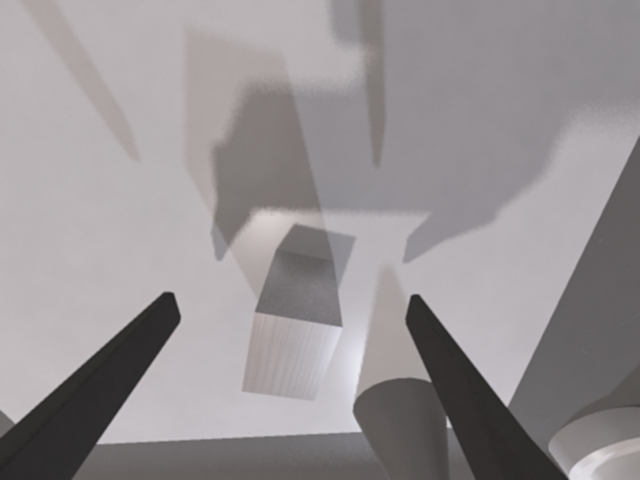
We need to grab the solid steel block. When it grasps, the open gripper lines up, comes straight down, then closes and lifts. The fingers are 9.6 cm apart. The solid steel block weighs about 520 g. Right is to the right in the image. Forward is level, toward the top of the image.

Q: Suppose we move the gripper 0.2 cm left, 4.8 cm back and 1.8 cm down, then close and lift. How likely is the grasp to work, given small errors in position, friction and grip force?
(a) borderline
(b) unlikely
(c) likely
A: b
